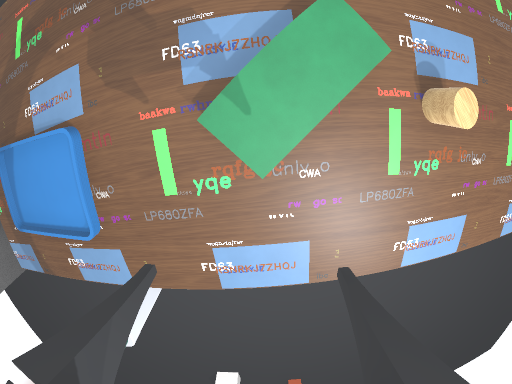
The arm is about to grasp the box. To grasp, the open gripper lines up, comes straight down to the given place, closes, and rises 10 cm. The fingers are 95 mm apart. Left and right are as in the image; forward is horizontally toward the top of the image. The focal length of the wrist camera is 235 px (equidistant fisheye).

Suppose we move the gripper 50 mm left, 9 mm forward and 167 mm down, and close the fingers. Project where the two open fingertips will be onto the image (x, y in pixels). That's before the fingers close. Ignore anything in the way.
(173, 171) and (252, 169)

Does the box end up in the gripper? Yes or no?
No
